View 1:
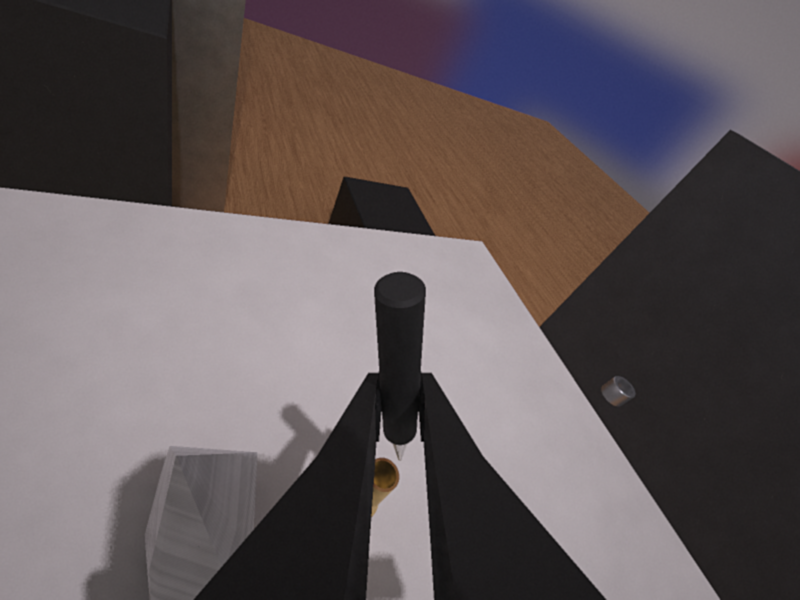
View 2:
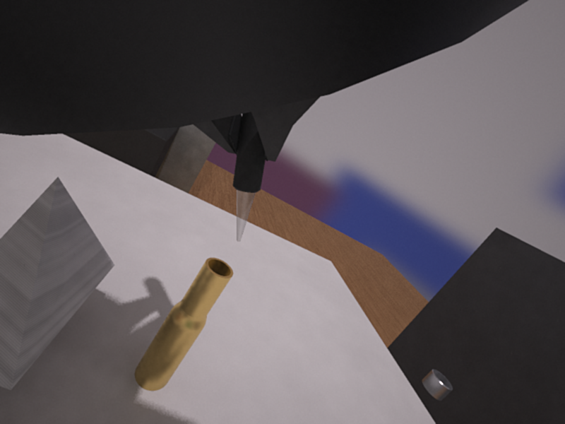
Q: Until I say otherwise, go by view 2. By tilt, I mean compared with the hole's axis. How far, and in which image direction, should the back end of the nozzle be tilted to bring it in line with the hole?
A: 22° to the right

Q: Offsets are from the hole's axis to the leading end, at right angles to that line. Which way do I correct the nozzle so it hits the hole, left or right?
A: left

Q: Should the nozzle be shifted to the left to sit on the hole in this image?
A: Yes
